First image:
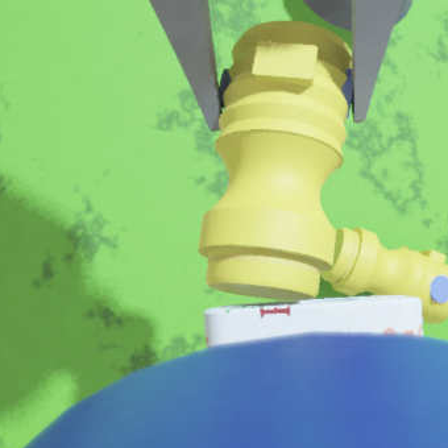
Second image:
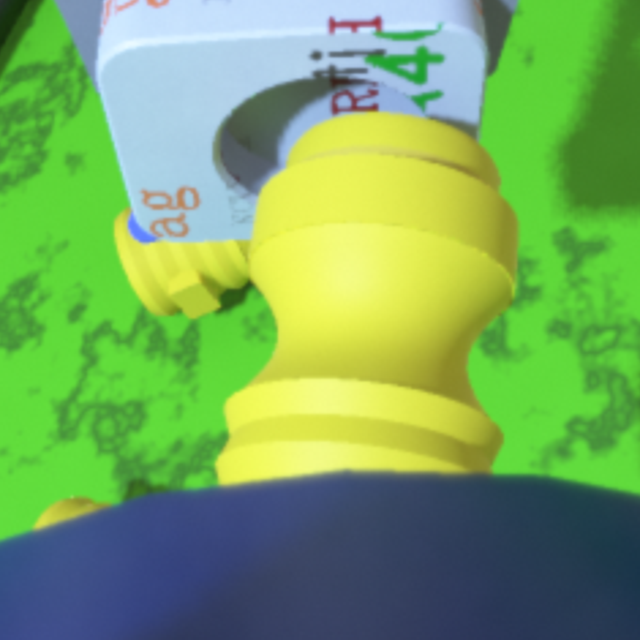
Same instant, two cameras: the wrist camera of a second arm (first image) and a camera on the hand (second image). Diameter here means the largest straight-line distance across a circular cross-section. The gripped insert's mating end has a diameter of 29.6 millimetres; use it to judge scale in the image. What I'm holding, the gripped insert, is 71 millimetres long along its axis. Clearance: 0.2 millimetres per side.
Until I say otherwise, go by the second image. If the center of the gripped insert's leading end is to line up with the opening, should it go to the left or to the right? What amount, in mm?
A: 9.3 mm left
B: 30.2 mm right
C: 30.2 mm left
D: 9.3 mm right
A
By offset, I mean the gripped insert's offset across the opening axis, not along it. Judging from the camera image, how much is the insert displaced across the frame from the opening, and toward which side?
9.3 mm toward the right
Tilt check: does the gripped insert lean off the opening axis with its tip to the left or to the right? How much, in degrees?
9.7 degrees right
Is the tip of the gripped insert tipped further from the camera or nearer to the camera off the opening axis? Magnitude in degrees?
7.8 degrees nearer
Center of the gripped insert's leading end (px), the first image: (261, 292)
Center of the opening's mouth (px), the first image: (297, 302)
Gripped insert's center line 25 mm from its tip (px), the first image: (272, 200)
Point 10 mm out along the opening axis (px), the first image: (295, 264)
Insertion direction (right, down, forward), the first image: [0.06, 1.00, 0.06]
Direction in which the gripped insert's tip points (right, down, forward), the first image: [-0.10, 0.99, -0.09]
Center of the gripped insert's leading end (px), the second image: (394, 166)
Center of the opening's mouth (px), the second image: (326, 152)
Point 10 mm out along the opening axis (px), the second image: (329, 210)
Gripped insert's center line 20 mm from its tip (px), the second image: (378, 298)
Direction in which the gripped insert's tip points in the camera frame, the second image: [0.11, -0.94, 0.32]
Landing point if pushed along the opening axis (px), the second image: (392, 148)
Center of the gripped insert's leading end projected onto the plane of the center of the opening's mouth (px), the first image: (261, 304)
